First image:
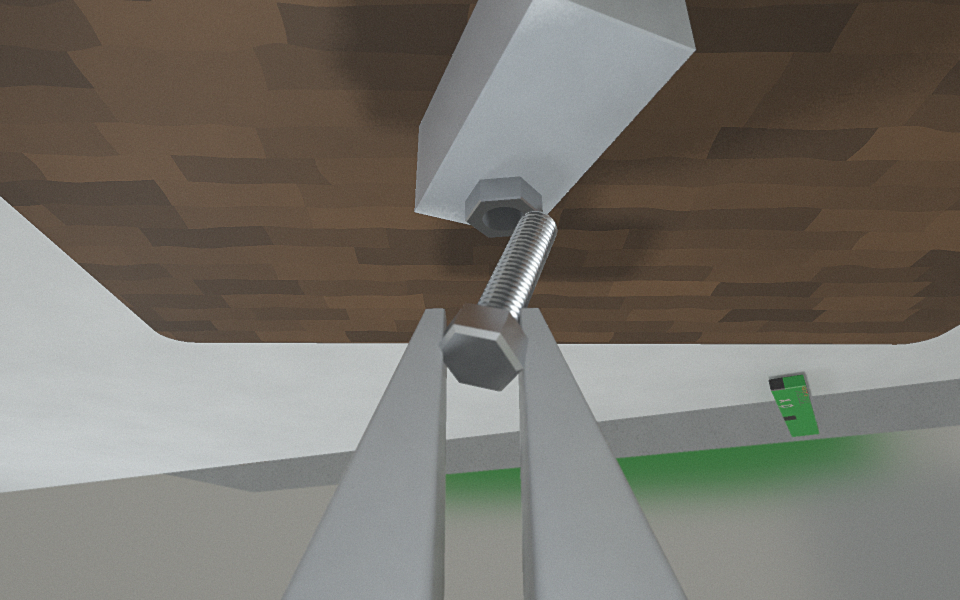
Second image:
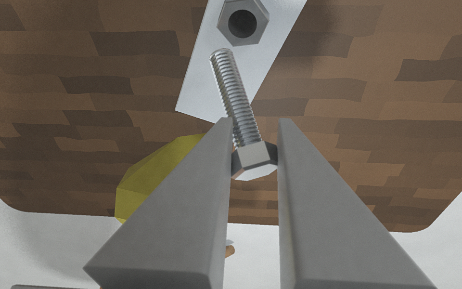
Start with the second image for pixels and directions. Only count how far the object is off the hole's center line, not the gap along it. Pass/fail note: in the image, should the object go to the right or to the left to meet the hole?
To the right
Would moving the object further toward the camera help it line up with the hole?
Yes
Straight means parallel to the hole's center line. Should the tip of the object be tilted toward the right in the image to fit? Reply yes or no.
yes
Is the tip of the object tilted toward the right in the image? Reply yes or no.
no
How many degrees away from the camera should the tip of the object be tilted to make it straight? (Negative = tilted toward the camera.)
20°
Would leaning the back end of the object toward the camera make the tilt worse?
No
